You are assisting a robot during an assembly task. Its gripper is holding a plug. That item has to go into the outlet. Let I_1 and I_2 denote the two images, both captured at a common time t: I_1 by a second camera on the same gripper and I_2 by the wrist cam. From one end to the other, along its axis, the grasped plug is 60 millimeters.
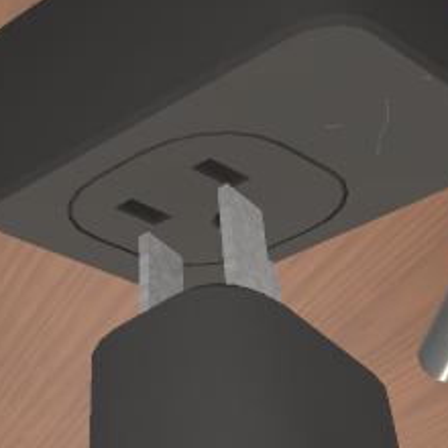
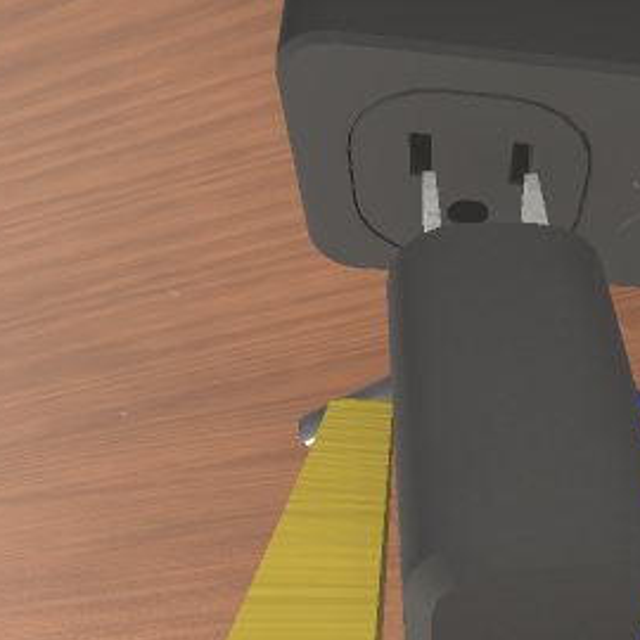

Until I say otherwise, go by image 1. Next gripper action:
Swing the plug's back end 3.9 deg right and 16.0 deg away from the camera, pivoting on its leading end. Shift the plug 1.5 mm left. Then guide it straight in.
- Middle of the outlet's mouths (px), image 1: (207, 205)
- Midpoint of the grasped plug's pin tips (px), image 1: (226, 243)
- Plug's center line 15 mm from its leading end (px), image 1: (236, 346)
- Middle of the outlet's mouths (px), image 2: (471, 186)
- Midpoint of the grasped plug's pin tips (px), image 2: (477, 225)
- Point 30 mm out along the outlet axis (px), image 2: (465, 389)
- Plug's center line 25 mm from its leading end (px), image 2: (498, 363)
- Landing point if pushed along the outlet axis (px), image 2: (478, 193)
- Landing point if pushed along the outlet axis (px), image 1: (219, 205)
